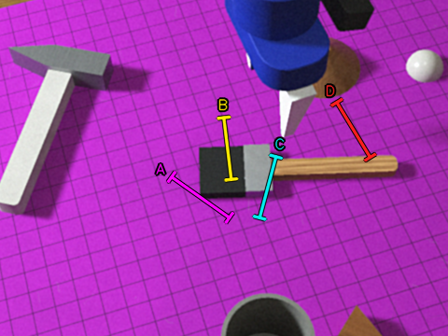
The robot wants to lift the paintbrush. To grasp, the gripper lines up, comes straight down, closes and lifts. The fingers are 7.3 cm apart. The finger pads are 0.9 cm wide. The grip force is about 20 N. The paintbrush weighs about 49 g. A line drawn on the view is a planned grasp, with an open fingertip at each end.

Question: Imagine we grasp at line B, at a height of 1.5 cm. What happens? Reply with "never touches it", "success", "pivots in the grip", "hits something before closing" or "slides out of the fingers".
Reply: never touches it
